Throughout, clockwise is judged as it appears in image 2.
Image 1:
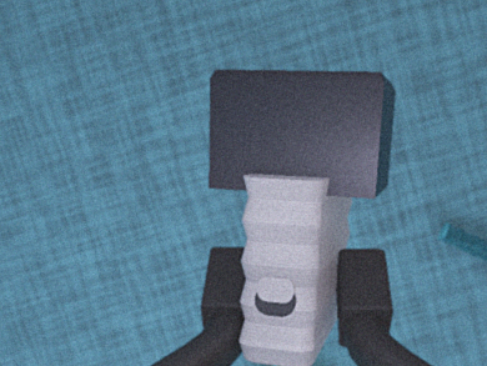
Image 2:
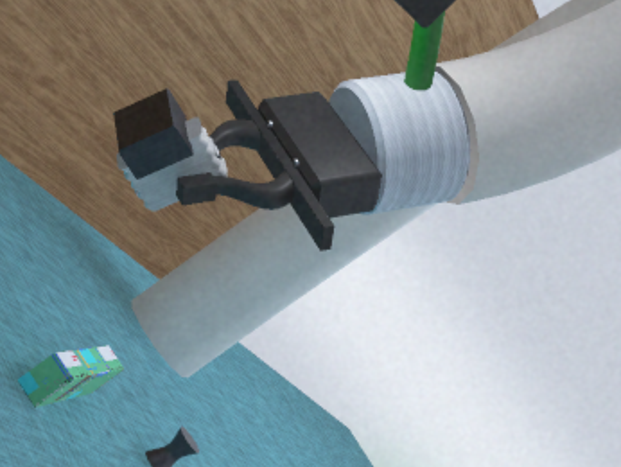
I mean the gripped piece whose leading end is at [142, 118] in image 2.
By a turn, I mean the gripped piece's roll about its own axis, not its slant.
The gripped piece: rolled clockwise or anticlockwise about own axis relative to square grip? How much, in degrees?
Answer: 12° clockwise
